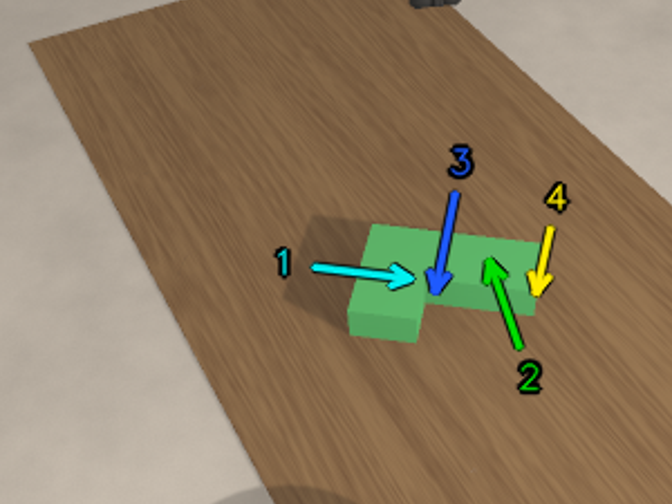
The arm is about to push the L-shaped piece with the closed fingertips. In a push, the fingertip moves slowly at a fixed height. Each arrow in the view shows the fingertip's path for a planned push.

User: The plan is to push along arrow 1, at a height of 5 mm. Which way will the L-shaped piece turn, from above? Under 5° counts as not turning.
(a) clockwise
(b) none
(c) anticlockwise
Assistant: b
